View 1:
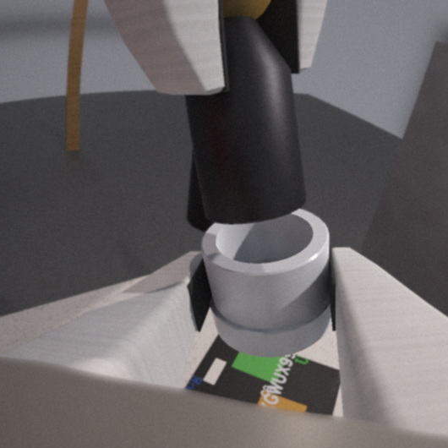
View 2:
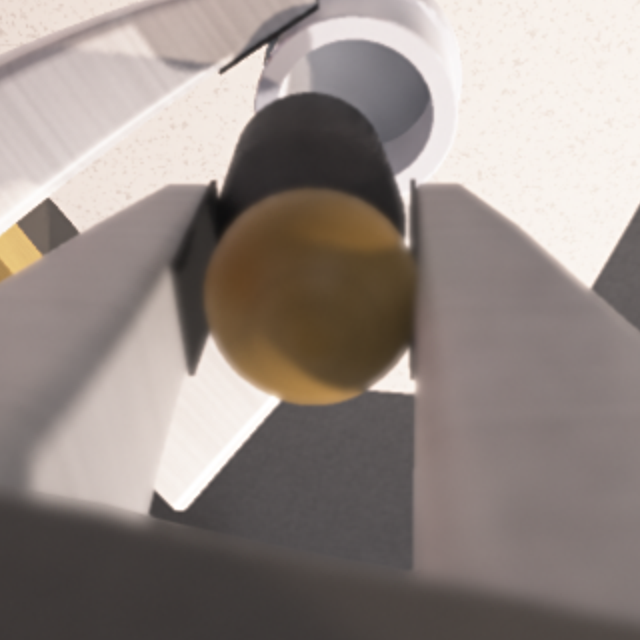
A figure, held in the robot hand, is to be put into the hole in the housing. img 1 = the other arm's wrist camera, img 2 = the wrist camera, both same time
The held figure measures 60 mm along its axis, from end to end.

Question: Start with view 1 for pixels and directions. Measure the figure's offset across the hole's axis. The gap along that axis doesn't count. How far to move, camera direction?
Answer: 7 mm away from the camera.

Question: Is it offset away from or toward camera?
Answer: Toward

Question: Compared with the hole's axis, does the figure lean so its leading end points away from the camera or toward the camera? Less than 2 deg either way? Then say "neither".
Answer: toward

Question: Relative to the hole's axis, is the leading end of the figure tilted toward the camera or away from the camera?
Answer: toward

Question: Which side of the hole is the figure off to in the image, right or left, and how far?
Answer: Left, 1 mm

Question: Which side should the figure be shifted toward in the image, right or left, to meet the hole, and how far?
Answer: Right, 1 mm
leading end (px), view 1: (256, 207)
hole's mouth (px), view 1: (264, 234)
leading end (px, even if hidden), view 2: (309, 166)
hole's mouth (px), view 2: (355, 114)
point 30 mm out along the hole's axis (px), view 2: (340, 198)
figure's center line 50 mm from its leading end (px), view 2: (312, 296)
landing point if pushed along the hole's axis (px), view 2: (317, 136)
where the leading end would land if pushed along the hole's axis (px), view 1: (261, 250)

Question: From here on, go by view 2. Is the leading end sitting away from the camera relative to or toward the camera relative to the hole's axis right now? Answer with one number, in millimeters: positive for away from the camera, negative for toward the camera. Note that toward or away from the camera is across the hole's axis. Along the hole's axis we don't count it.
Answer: 5

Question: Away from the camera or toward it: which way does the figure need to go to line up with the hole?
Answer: toward
